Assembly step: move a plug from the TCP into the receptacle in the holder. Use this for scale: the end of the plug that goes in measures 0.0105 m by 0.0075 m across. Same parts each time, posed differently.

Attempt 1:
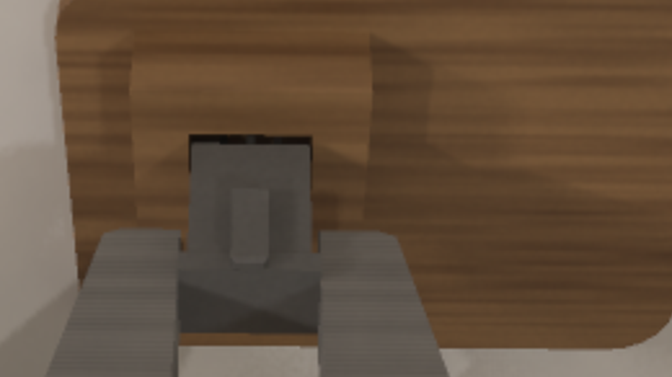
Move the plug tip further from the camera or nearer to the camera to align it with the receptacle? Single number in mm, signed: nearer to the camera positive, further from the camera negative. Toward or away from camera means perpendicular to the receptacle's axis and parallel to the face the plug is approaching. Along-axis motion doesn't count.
0.0

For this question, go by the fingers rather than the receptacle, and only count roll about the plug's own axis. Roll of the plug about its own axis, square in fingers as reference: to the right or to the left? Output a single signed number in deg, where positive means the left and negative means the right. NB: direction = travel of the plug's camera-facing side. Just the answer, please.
0

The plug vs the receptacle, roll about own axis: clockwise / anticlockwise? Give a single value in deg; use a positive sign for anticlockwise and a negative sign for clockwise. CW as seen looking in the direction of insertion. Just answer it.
0

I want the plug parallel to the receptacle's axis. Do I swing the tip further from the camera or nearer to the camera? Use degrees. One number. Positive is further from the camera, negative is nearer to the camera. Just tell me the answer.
0
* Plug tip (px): (250,172)
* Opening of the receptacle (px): (250,168)
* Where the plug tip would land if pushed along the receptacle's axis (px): (250,168)

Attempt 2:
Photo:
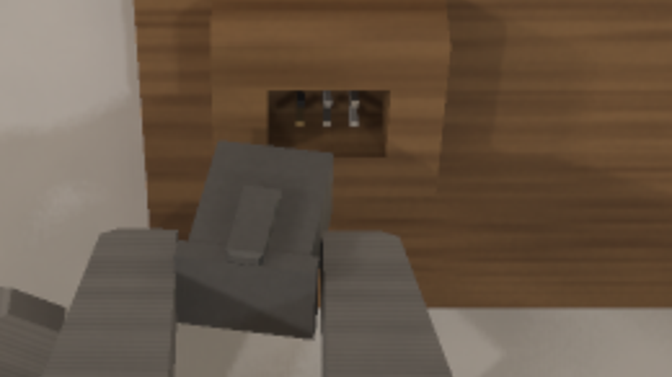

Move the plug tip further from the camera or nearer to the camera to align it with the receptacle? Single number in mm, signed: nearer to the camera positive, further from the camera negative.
1.8

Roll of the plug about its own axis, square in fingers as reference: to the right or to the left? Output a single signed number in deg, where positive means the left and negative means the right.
1

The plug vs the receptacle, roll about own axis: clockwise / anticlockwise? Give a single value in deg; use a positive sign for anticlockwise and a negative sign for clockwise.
0

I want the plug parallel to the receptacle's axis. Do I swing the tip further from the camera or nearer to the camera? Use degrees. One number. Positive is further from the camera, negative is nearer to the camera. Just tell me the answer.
-3
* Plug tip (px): (276,176)
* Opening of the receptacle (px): (327,124)
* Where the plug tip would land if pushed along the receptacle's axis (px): (275,140)

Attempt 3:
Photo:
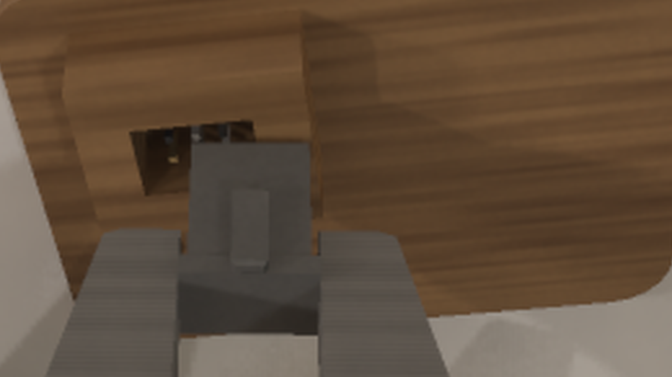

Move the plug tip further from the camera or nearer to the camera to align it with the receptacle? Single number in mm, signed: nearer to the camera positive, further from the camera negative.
0.2

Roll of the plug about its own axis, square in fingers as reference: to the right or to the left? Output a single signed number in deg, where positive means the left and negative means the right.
0

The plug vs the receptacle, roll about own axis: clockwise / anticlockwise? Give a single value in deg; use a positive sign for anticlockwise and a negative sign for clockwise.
-8

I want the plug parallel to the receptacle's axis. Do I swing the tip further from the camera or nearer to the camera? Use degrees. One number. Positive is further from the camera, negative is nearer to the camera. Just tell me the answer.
1
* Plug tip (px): (250,170)
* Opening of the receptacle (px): (197,158)
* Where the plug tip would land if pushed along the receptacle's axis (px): (250,161)

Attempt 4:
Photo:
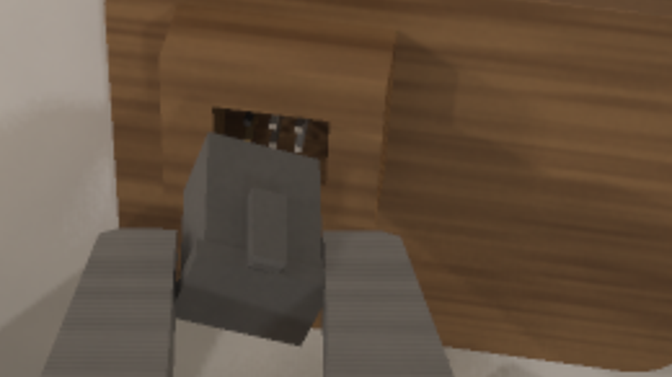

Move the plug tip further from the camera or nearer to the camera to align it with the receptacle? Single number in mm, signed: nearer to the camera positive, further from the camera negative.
-3.8

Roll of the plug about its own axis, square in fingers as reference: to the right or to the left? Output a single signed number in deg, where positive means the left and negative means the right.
-18

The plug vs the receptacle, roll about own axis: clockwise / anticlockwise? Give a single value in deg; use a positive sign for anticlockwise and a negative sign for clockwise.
-18
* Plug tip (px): (251,172)
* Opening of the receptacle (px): (270,146)
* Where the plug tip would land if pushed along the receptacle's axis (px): (266,115)

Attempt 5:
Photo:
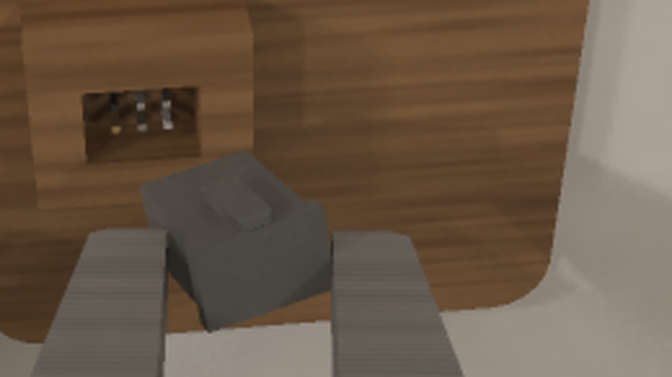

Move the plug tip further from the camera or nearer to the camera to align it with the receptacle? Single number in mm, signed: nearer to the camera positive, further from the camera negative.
2.1

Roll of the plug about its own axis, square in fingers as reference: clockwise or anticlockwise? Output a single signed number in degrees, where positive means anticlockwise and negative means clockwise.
11

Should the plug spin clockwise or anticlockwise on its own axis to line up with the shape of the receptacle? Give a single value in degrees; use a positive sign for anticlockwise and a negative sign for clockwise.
-6

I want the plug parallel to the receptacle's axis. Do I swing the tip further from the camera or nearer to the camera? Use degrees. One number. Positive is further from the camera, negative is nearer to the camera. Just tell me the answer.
-13
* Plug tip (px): (199,202)
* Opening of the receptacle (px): (142,125)
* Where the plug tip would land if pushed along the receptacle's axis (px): (188,137)

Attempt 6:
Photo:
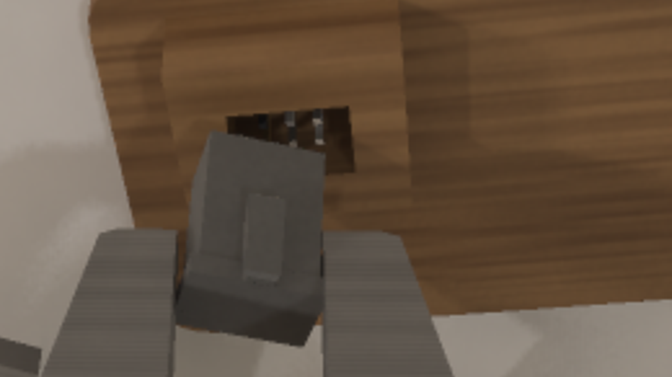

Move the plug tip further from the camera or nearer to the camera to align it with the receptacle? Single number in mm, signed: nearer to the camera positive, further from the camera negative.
0.0

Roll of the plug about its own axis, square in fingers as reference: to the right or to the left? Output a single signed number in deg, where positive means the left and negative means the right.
-14

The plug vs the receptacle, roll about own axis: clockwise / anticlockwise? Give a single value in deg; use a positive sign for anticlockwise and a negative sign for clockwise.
-21

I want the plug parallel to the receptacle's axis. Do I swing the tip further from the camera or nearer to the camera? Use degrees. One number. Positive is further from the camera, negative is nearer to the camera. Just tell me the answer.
7
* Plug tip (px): (258,165)
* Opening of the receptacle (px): (291,145)
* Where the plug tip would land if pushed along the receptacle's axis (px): (258,144)

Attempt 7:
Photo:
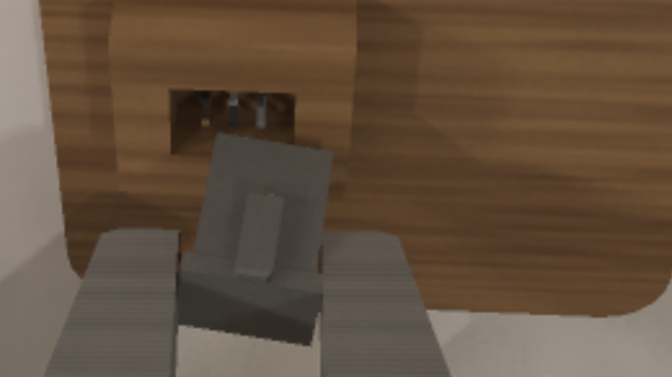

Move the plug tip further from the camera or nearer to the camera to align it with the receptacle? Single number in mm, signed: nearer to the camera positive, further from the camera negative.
3.4

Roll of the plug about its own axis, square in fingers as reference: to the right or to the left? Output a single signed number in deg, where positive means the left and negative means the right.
-5

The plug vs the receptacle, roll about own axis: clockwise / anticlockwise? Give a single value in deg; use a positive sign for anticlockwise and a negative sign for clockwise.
-5

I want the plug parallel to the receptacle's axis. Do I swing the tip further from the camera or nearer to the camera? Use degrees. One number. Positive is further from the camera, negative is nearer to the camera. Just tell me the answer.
5
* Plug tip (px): (271,166)
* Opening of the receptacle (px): (232,125)
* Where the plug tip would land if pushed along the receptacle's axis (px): (272,154)

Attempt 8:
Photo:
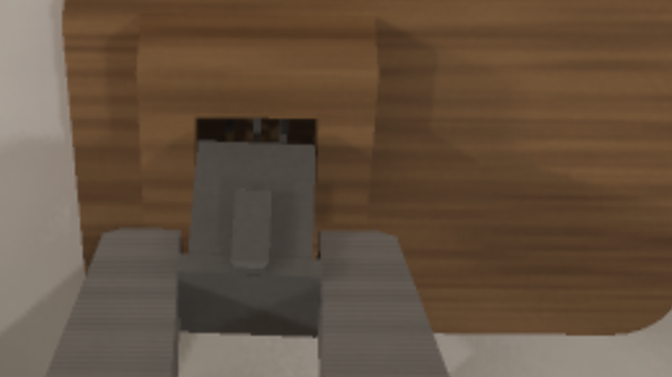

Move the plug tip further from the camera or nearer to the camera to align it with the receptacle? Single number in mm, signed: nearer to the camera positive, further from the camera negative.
0.3

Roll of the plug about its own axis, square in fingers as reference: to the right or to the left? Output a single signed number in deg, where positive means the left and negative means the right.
0

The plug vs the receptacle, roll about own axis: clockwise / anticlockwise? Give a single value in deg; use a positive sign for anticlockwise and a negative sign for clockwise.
0

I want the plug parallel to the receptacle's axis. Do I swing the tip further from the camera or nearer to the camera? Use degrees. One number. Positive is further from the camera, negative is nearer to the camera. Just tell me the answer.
3
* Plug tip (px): (256,170)
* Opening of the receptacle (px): (256,151)
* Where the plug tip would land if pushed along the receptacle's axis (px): (256,153)
